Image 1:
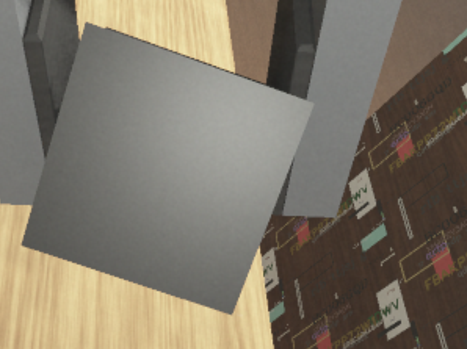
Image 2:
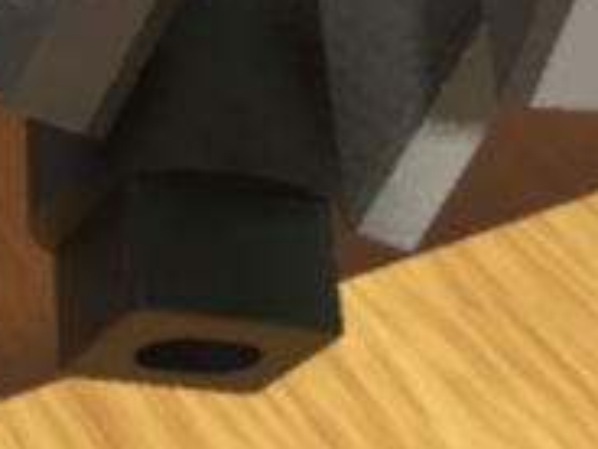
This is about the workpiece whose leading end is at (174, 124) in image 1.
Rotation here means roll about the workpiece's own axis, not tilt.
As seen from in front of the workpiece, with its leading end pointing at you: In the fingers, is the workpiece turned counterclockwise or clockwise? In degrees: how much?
16.9° counterclockwise
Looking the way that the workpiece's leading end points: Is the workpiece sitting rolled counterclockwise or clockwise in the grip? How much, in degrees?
16.9° clockwise
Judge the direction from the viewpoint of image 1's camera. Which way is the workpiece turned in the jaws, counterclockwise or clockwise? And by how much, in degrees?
16.9° clockwise
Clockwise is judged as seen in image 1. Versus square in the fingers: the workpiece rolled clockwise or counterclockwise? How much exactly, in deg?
16.9° clockwise
